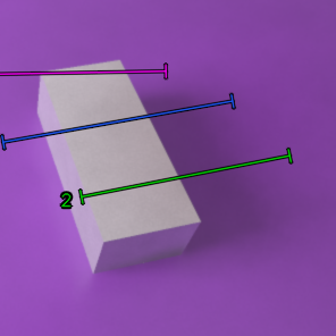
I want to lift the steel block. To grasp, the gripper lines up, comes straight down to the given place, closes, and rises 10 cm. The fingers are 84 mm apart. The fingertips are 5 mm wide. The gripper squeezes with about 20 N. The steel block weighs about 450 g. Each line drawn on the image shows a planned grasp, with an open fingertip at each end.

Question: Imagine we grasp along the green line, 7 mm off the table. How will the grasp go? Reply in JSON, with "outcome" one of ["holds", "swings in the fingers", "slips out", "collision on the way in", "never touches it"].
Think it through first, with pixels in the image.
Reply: Open fingertips: (81, 196) and (289, 155)
Way in: a finger hits the steel block at (83, 178).
Answer: {"outcome": "collision on the way in"}
